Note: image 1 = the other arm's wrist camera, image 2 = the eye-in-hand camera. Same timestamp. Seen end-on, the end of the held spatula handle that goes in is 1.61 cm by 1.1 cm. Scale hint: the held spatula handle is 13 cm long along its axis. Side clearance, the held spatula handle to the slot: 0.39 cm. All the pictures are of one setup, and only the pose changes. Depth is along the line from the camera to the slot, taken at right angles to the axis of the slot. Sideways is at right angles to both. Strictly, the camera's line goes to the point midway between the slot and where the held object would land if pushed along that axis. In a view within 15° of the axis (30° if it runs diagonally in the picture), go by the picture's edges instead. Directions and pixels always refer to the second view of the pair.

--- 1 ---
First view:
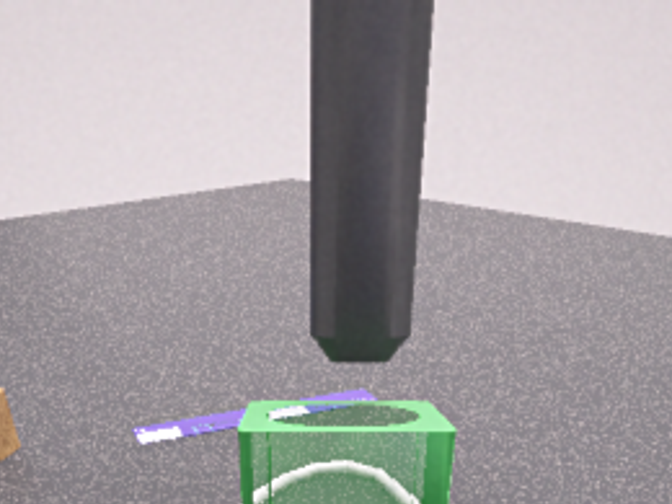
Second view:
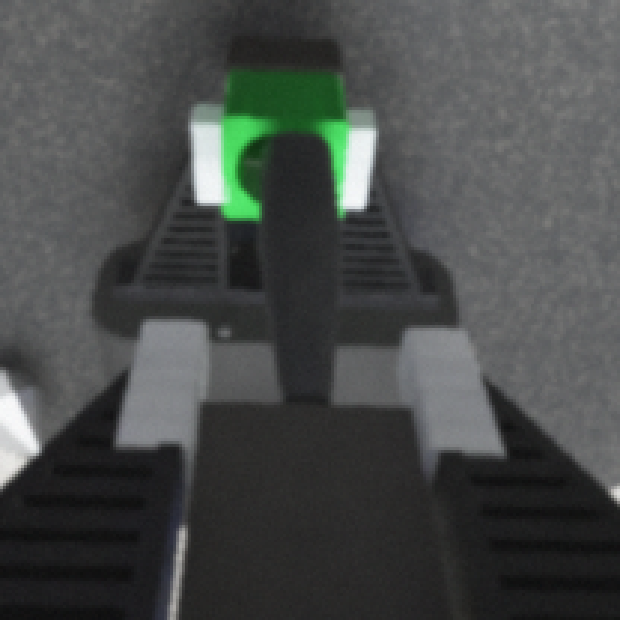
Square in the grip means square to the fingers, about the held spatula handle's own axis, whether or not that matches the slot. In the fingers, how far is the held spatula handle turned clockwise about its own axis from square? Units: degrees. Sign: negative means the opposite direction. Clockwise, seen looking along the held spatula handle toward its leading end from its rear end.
0
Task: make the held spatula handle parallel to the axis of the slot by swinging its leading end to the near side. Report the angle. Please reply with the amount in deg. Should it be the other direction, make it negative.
-1
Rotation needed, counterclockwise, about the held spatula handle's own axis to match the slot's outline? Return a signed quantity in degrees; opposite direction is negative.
0
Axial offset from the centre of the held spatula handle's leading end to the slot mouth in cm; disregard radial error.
0.70 cm

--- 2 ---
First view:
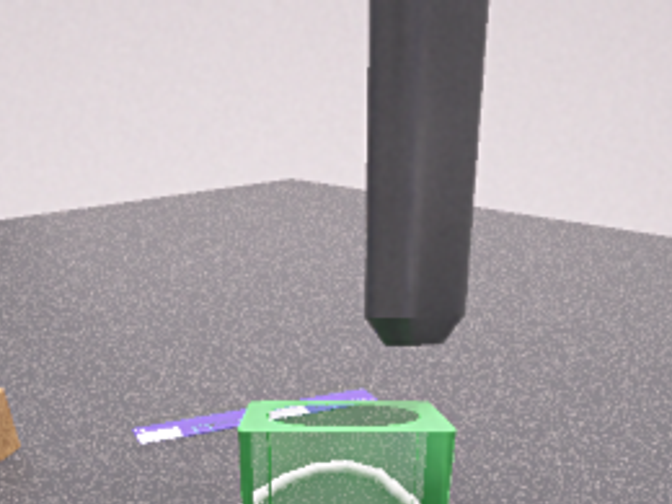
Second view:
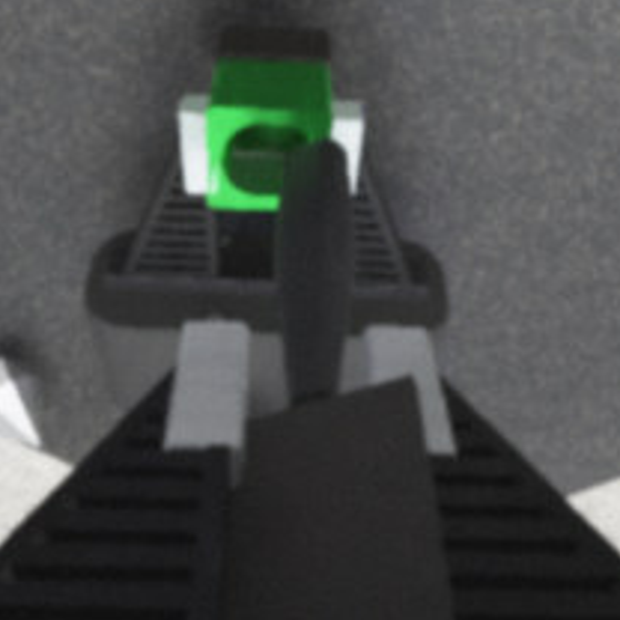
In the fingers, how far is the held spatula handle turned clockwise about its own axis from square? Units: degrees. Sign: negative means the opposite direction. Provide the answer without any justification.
-24
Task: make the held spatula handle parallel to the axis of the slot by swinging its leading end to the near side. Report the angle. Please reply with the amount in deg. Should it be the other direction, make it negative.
1
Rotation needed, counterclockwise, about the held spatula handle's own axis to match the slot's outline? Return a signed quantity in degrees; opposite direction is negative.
-24
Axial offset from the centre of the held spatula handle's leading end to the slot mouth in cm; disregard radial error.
0.97 cm

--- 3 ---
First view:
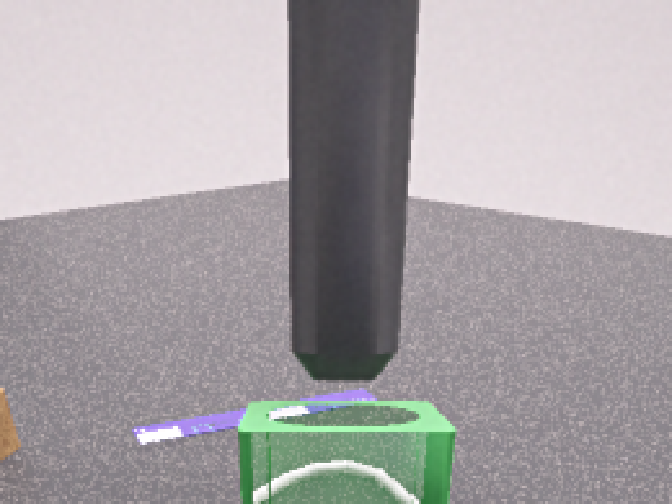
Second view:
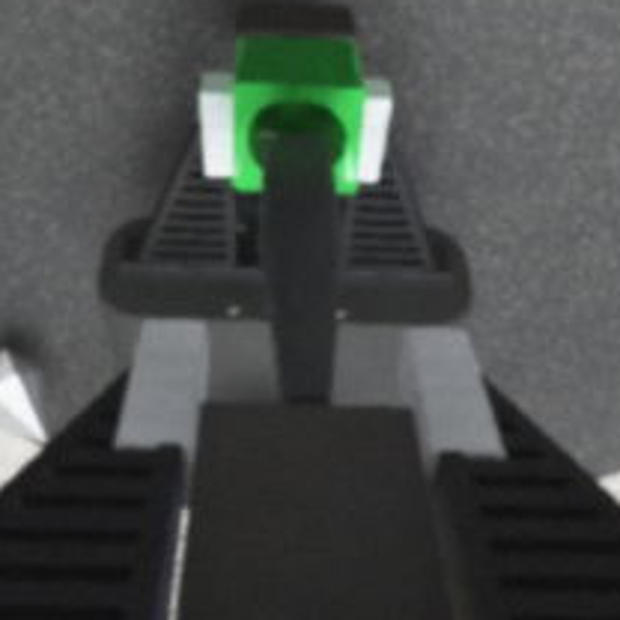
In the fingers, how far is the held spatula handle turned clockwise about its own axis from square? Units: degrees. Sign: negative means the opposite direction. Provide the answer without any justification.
0
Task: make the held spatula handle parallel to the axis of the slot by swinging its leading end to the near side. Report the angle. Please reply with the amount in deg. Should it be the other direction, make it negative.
0
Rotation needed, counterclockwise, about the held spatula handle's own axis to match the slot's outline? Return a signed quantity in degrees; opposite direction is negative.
0
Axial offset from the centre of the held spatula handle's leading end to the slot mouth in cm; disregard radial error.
0.53 cm

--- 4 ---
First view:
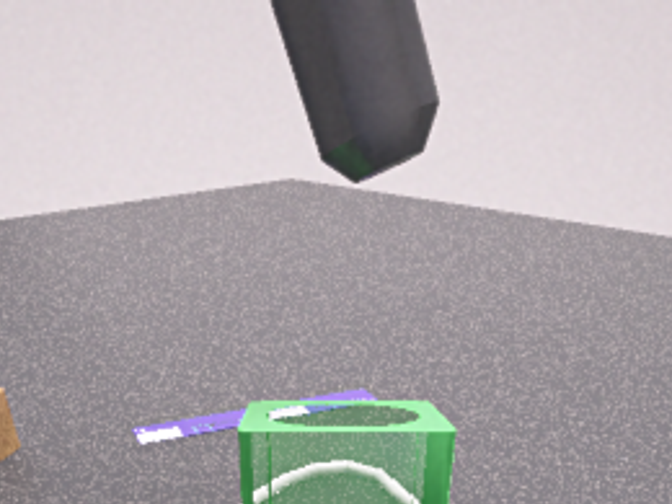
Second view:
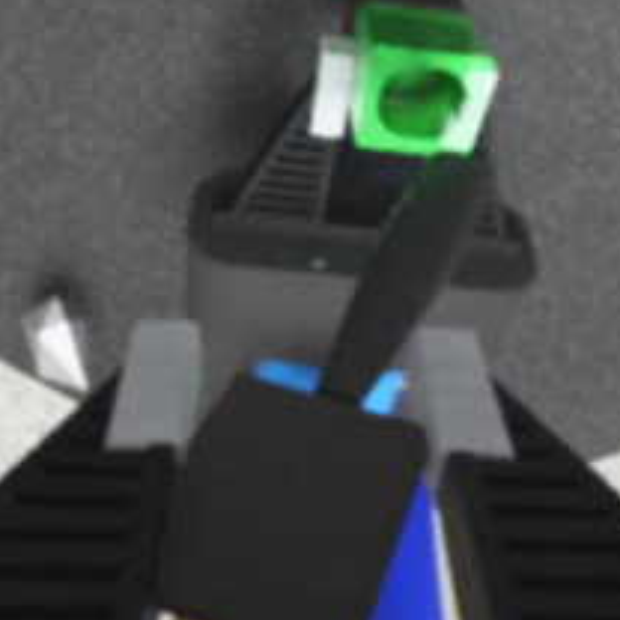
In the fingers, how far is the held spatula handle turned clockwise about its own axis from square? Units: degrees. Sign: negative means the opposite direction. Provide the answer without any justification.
0
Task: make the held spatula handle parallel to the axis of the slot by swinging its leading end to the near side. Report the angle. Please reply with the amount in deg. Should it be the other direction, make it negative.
12
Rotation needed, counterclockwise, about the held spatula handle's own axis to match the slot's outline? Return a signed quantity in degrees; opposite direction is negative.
-4
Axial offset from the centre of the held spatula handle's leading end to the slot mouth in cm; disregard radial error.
3.17 cm
